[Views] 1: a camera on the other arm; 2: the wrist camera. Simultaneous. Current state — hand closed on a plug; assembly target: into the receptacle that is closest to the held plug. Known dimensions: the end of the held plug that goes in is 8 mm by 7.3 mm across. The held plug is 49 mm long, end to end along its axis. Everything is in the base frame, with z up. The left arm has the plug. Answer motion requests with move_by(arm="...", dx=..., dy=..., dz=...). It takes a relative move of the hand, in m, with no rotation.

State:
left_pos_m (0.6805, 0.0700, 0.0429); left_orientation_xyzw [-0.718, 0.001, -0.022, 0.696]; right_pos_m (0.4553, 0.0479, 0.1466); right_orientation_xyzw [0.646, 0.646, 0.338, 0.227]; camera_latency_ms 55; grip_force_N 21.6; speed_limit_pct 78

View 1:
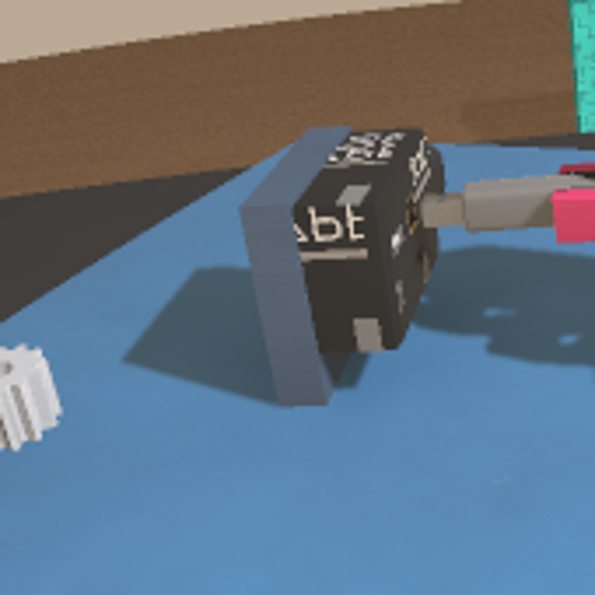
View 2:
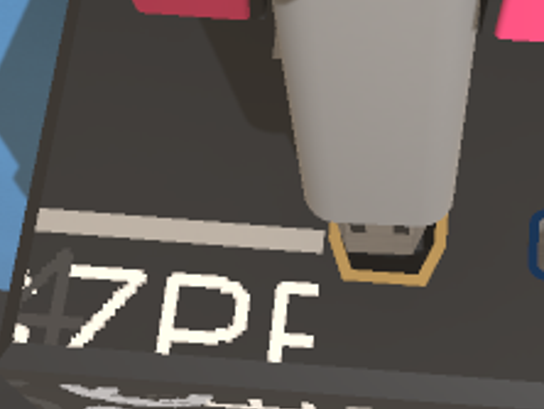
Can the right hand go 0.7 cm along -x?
move_by(arm="right", dx=-0.0070, dy=0.0000, dz=0.0000)
